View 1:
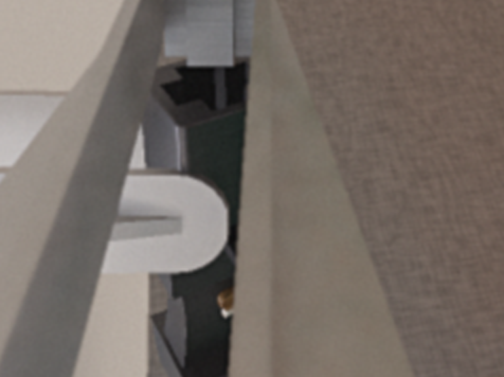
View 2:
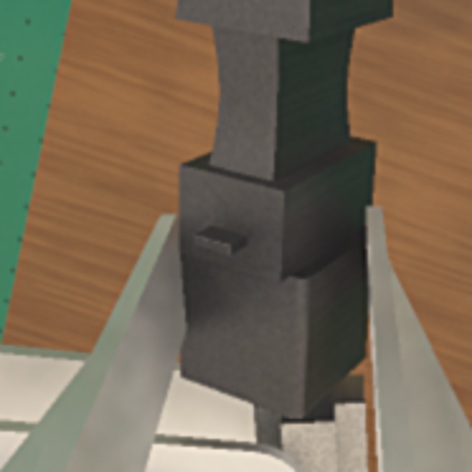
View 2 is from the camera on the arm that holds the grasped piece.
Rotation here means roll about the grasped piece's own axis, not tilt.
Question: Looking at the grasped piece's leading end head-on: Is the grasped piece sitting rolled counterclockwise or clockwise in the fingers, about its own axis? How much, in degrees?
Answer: 29 degrees counterclockwise
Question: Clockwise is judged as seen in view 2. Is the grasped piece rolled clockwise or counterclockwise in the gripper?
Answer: clockwise
